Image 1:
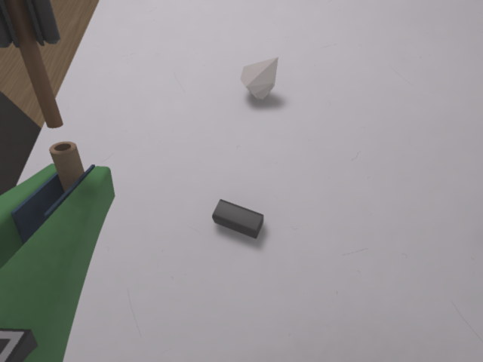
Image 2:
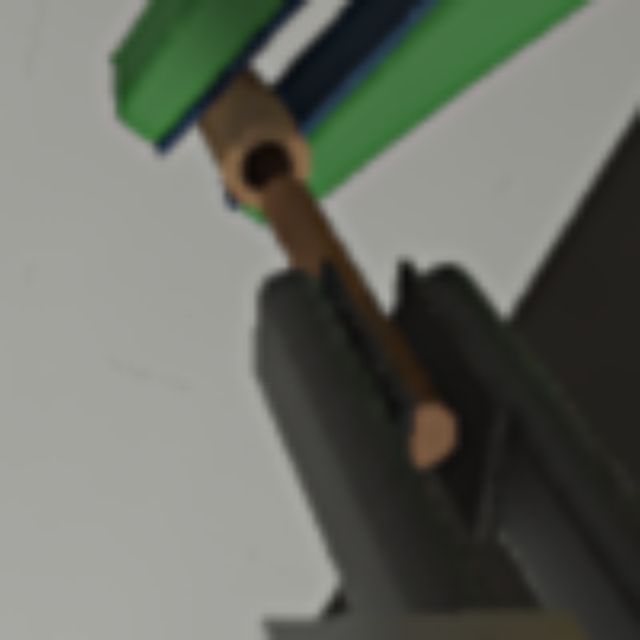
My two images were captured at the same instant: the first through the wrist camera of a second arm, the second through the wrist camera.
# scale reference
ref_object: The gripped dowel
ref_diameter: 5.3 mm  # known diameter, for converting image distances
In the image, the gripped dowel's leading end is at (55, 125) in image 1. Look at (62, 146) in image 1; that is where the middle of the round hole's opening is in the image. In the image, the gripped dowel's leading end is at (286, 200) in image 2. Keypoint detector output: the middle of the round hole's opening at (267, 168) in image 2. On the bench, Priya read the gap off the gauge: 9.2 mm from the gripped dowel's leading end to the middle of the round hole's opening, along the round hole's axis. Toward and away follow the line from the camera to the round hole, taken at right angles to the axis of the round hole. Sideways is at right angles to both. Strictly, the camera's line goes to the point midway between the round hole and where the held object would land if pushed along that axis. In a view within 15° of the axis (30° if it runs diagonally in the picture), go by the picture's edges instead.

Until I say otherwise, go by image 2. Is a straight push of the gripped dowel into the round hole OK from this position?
Yes. It's lined up and straight, so guide it straight in.
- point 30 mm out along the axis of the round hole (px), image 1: (35, 66)
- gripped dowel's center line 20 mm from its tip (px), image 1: (36, 69)
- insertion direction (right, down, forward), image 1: [-0.07, 0.80, 0.60]
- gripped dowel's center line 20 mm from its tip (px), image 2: (334, 285)
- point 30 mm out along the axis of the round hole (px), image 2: (336, 289)
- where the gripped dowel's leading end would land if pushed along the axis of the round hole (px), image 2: (267, 168)
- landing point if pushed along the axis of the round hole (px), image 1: (62, 146)
